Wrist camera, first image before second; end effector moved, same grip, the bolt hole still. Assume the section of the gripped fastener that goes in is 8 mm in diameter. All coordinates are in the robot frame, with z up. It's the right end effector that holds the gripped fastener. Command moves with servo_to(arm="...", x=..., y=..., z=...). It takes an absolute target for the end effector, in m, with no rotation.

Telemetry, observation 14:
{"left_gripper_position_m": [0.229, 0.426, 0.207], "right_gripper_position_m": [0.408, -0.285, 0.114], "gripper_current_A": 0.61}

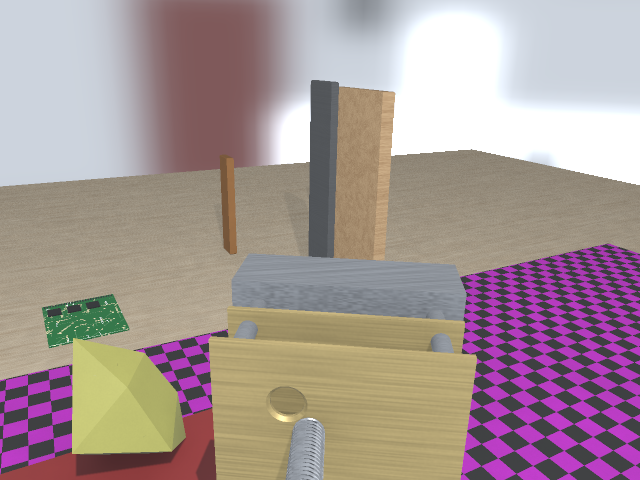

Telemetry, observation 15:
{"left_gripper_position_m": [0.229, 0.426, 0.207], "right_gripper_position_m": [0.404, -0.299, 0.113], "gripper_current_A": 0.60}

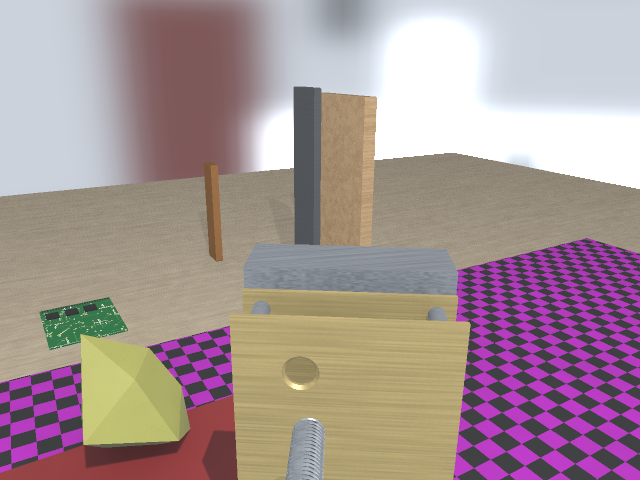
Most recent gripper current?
0.60 A
